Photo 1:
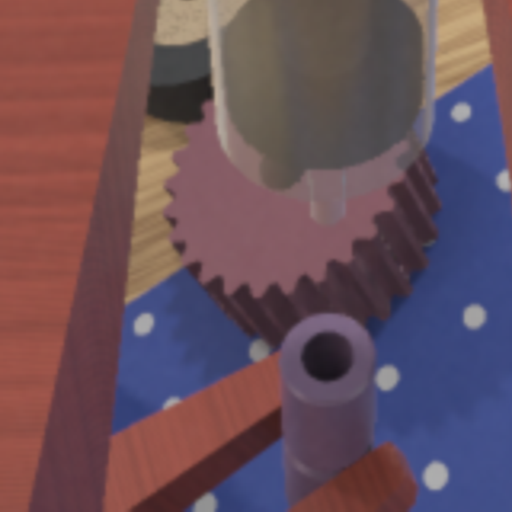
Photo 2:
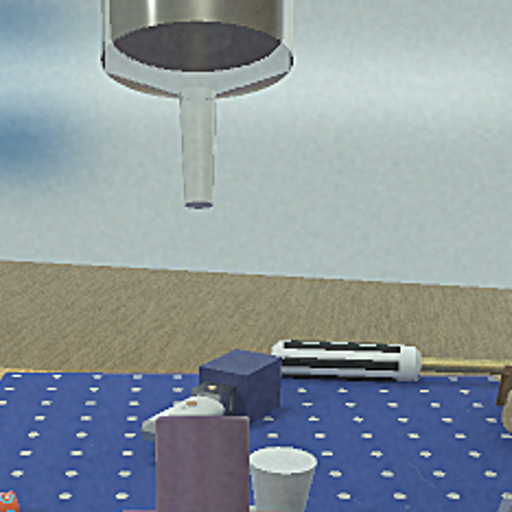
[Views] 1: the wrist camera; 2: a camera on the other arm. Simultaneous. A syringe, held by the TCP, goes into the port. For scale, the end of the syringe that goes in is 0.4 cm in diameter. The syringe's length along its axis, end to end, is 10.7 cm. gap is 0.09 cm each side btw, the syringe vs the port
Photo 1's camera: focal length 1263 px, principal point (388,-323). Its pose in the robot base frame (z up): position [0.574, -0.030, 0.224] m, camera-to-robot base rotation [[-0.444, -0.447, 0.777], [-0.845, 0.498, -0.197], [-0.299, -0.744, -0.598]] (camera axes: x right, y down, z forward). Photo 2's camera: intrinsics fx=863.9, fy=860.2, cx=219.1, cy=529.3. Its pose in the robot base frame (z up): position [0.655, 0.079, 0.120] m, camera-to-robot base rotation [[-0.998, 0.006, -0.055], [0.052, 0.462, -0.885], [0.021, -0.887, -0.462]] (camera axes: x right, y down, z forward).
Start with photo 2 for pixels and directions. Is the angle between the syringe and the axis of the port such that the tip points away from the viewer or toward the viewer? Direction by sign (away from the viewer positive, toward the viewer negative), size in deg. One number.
0
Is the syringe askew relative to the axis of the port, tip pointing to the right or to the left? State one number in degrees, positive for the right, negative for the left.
1
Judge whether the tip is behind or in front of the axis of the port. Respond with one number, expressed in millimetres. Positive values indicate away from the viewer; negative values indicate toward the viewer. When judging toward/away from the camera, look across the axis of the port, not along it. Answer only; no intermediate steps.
0.4
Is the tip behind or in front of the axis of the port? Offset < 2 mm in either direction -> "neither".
neither
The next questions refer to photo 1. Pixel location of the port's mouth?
(327,356)
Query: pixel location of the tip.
(327,212)
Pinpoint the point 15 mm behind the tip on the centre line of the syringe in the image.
(325,108)
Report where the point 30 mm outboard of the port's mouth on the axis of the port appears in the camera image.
(324,172)
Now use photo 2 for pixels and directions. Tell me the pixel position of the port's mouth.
(202,415)
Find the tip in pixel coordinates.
(199,205)
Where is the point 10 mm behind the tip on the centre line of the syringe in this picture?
(197,110)
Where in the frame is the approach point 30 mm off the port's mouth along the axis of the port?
(202,141)
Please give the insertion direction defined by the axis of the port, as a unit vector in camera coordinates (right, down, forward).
[0.00, 0.99, 0.12]
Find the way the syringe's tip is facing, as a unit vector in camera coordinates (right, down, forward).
[0.01, 0.99, 0.13]
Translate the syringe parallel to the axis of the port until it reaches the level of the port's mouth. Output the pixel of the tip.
(199,415)
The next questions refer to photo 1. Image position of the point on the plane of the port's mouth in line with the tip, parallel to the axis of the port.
(329,351)
